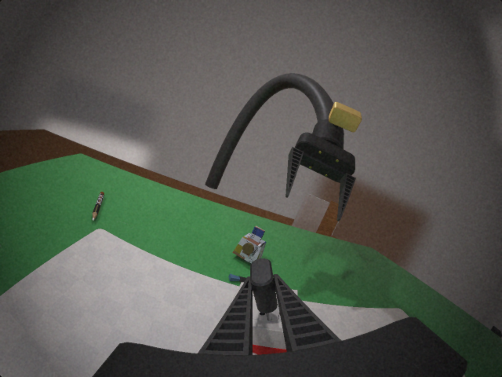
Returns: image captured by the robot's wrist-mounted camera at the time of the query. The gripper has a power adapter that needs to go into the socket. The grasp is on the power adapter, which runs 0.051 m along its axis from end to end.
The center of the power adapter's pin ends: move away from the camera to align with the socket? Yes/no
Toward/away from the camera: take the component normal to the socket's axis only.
Yes
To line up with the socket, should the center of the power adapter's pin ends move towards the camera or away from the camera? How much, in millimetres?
9.4 mm away
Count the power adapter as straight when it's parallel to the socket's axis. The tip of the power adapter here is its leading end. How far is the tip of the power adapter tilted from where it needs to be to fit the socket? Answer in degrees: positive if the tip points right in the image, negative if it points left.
+12°
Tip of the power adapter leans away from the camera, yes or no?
Yes
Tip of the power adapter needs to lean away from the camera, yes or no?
No
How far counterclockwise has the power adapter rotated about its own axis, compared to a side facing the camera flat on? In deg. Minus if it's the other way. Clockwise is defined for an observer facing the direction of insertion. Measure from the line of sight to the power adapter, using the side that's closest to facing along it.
-5
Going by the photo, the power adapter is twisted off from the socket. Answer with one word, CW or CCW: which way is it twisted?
CCW
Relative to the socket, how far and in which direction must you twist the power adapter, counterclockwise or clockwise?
Twist it 12° clockwise.
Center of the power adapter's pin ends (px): (269, 311)
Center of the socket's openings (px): (263, 307)
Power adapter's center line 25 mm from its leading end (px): (265, 293)
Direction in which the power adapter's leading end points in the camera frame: [0.17, 0.95, 0.27]
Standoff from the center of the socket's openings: 3.9 mm
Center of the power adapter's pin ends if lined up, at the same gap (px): (264, 304)
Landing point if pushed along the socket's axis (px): (268, 314)
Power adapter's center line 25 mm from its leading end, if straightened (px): (272, 288)
